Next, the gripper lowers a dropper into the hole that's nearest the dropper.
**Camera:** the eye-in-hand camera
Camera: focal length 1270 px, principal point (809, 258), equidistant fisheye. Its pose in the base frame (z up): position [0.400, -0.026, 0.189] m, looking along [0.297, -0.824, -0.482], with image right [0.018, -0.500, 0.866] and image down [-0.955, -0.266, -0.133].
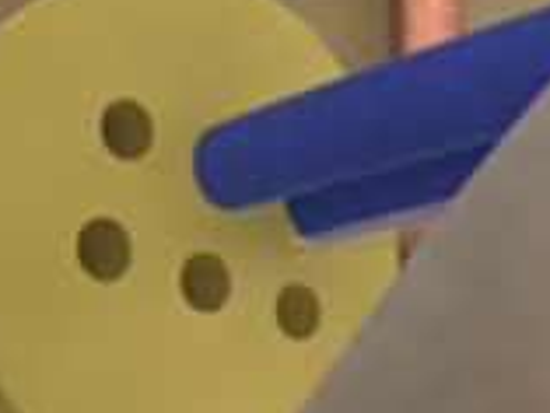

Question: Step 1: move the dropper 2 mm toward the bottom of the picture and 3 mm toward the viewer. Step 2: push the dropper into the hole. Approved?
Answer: Not yet. That move goes the wrong way. Tilt the dropper's rear end 3 degrees toward the top of the picture and 6 degrees away from the viewer, pivoting on its leading end. Move the dropper 2 mm toward the bottom of the picture and 3 mm away from the viewer. Then slide it straight in.
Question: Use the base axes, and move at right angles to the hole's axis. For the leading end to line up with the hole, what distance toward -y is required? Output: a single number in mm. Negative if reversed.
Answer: 4
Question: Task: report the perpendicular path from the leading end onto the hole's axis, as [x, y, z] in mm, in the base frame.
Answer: [-0.2, -3.5, 0.0]
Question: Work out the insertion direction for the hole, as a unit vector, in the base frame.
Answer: [0.00, 0.00, -1.00]
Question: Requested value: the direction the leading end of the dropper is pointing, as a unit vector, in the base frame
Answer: [0.09, -0.07, -0.99]
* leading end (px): (297, 246)
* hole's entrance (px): (205, 282)
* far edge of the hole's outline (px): (230, 276)
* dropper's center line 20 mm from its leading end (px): (406, 230)
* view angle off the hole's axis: 34 degrees
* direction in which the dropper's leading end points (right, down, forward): [-0.82, 0.07, 0.56]
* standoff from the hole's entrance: 24 mm
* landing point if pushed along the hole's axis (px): (183, 273)
